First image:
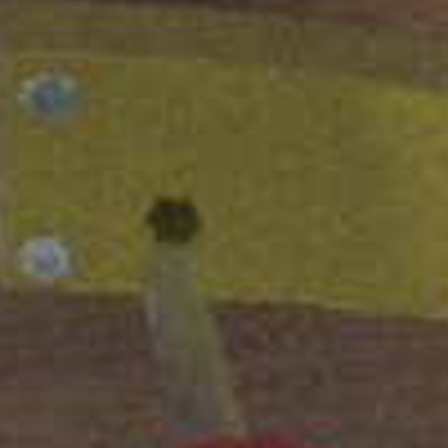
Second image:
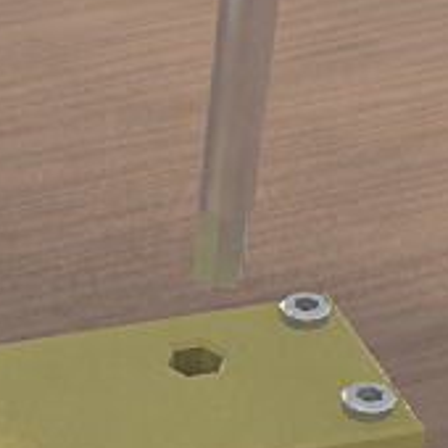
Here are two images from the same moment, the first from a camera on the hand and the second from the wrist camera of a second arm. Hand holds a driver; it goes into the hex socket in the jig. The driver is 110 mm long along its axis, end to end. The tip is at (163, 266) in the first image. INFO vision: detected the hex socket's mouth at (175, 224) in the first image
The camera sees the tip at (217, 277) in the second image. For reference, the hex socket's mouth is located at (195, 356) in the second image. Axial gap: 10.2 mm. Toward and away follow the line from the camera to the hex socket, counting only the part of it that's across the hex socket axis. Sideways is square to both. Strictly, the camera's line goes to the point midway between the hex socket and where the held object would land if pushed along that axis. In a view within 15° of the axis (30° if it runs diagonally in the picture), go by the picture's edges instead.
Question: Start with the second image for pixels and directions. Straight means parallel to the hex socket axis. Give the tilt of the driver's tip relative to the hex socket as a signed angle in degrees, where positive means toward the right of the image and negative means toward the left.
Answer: -1.9°
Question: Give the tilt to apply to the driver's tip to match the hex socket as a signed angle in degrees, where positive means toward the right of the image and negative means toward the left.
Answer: +1.9°
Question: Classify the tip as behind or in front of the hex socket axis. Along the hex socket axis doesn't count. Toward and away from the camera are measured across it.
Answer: behind
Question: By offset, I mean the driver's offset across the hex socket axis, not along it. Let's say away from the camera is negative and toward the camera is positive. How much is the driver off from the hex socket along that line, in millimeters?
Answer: -2.9 mm
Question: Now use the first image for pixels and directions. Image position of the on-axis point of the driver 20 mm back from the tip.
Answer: (184, 338)
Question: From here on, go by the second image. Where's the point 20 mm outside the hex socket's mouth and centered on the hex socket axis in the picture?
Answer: (205, 218)
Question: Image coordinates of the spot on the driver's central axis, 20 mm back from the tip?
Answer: (234, 129)
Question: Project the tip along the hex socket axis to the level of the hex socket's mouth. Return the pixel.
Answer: (212, 345)
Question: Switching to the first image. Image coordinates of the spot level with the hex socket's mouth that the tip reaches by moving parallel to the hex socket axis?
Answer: (151, 236)
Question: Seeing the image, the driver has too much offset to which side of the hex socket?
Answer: The left
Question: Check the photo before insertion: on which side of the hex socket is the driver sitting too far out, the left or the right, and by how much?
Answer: The left, 3.5 mm
